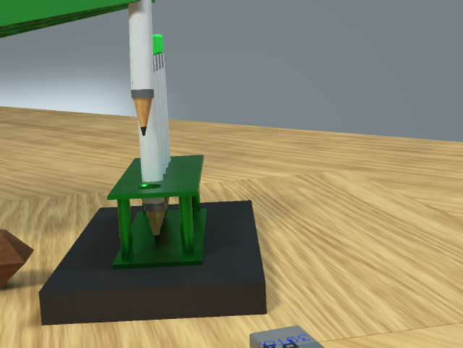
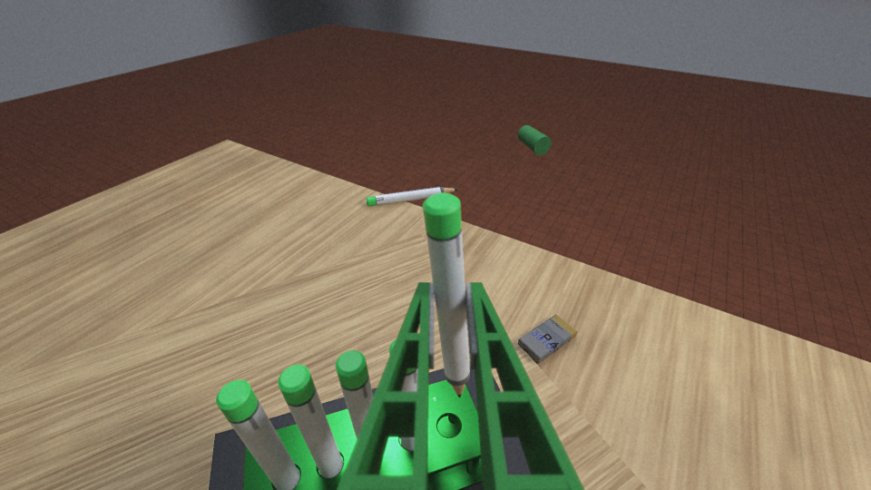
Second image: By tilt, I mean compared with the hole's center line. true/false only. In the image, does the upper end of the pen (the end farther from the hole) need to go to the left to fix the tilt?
false
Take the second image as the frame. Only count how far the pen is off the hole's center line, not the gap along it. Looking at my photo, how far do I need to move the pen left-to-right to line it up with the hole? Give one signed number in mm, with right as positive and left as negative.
-3.5 mm
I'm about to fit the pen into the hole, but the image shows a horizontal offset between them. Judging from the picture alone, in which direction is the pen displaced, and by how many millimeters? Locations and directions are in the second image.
Right, 3.5 mm.
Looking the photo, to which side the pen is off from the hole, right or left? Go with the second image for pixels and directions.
Right
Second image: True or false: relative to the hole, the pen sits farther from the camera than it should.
True
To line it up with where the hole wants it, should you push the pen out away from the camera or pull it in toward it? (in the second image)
Pull in
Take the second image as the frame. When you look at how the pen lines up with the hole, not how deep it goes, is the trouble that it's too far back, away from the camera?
Yes
